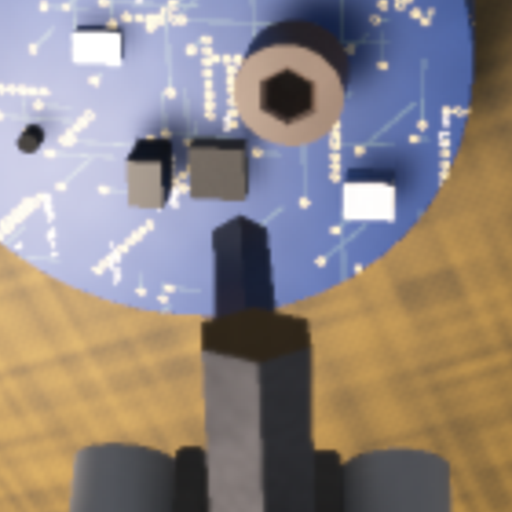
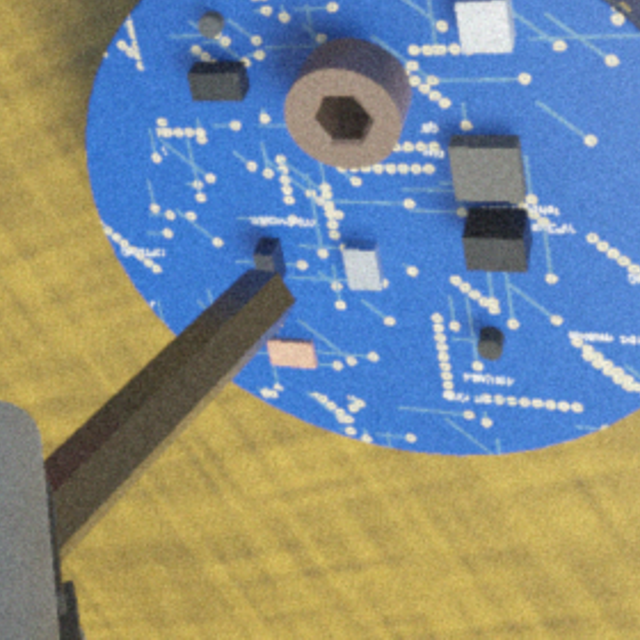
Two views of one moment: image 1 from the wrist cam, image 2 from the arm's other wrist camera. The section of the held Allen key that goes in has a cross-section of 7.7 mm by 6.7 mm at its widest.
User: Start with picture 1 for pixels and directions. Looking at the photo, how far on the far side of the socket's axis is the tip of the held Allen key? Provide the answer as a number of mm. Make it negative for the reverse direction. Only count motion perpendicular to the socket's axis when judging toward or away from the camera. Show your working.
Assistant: Picture 1: tip at [240, 241], socket at [288, 96]
Picture 2: tip at [268, 294], socket at [341, 119]
Let g be the gap along the axis, d the offset away from picture 1's camera, and s the offset to the right in picture 1
s ≈ 0.0 mm
In picture 1 it looks 19.1 mm out along the axis: 0.45 g + 0.89 d = 19.1
In picture 2 it looks 23.2 mm out along the axis: 0.54 g - 0.15 d - 0.83 s = 23.2
Solving: g = 42.9 mm, d = -0.2 mm
Answer: -0.2
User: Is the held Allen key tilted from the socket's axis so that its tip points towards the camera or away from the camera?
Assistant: Away
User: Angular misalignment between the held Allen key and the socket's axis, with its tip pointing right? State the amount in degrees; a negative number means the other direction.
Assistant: -8
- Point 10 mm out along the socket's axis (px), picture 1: [278, 125]
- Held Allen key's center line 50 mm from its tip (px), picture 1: [253, 459]
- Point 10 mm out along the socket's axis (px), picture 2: [326, 154]
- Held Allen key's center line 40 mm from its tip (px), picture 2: [97, 465]
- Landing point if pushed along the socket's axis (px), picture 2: [340, 119]
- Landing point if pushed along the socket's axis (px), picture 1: [288, 95]
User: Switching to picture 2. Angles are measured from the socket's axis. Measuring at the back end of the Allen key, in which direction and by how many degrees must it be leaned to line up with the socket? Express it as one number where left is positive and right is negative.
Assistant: -12°
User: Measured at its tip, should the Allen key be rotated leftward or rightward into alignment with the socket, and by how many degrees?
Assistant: Leftward, 12°
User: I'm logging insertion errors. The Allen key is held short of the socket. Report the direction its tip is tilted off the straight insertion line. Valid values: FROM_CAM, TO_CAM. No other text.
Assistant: FROM_CAM
